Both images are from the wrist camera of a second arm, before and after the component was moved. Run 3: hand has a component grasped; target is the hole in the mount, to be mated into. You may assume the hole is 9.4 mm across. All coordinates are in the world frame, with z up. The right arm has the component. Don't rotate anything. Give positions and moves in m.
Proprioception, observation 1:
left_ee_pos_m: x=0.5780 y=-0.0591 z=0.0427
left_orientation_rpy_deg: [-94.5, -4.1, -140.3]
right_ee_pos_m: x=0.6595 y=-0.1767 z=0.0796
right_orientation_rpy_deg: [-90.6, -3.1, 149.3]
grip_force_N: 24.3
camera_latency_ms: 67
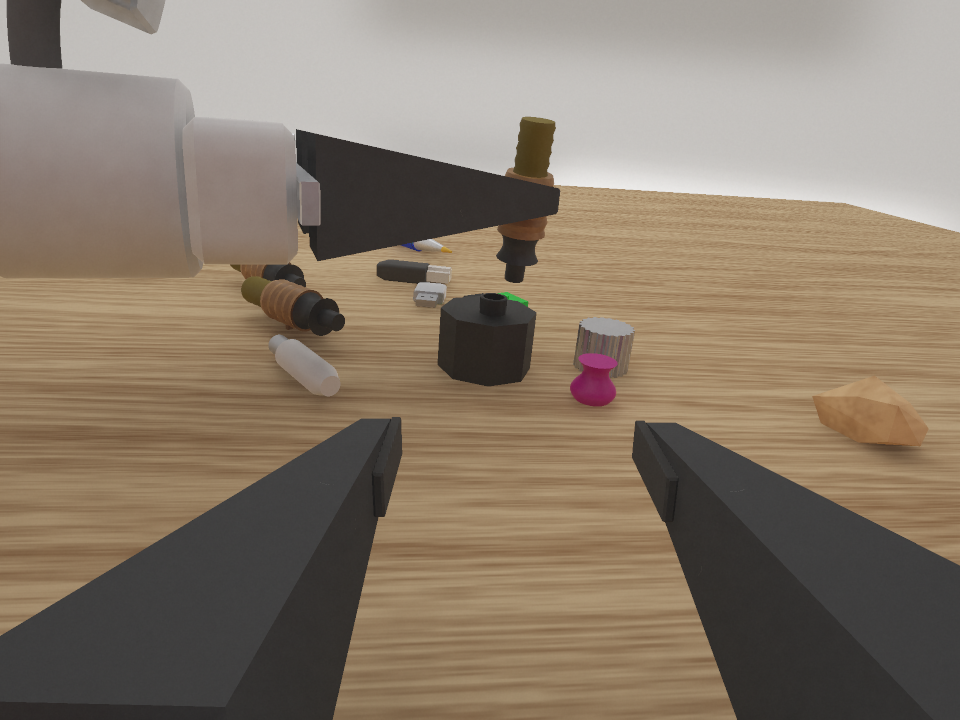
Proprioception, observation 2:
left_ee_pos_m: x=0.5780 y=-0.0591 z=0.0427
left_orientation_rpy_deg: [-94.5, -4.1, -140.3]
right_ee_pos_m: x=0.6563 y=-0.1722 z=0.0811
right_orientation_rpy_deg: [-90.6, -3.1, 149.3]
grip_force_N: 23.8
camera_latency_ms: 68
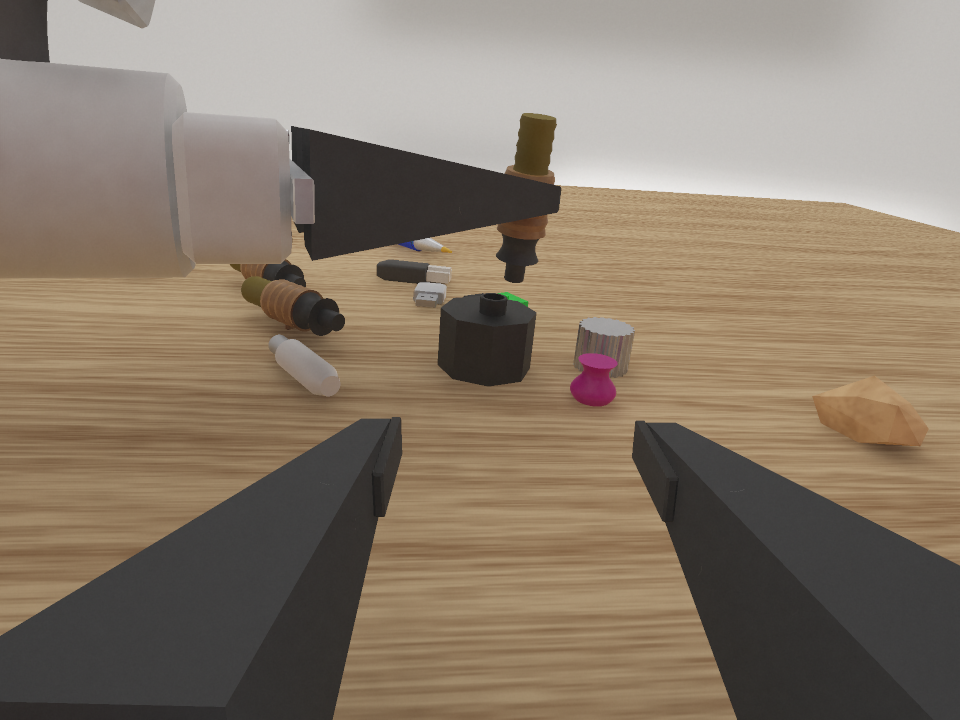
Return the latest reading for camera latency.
68 ms
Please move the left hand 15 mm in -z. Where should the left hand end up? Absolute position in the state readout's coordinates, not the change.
x=0.5780 y=-0.0591 z=0.0277
